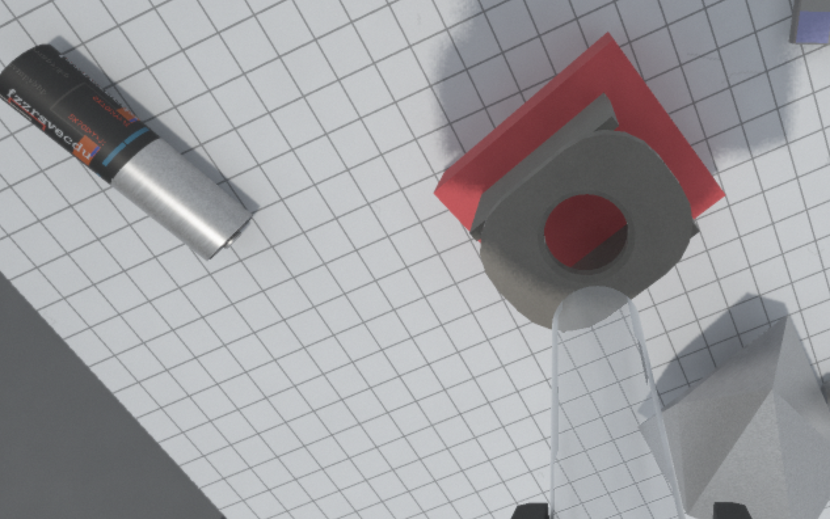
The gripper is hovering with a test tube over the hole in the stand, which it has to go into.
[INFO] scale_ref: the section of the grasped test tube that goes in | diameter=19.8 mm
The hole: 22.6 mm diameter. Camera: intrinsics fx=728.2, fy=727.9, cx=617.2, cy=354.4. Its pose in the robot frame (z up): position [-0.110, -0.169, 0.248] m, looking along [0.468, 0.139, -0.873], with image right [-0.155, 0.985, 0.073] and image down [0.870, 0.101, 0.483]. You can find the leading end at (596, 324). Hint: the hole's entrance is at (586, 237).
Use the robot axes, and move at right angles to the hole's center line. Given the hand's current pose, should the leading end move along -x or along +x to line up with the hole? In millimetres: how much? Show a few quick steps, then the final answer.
Move right ≈ -0.1 mm, along [-0.23, 0.97, 0.00]
Move to the far side ≈ -7.1 mm, along [0.97, 0.23, 0.00]
x: -0.1 × -0.23 + -7.1 × 0.97 = -6.9 mm
Final answer: 6.9 mm -x
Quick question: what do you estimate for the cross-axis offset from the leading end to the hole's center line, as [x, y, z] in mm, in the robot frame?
[-6.9, -1.8, 0.0]
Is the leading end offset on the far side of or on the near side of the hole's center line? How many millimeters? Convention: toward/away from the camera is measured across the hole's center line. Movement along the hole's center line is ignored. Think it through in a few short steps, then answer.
Leading end at (596, 324), hole at (586, 237)
Gap along the axis ≈ 37.1 mm
Pushed straight in, it lands at (589, 263)
Its miss has a component of 25.3 px to the far side
Scale that way ≈ 3.55 px/mm
Offset = 25.3 / 3.55 = 7.1 mm
Final answer: 7.1 mm to the far side
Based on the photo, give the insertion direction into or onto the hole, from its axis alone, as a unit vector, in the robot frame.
[0.00, 0.00, -1.00]
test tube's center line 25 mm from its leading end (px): (602, 382)
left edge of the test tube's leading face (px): (556, 328)
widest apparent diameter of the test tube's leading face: 79 px
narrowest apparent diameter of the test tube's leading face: 70 px
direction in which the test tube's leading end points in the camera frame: [-0.07, -0.48, 0.87]
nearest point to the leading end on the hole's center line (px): (592, 295)
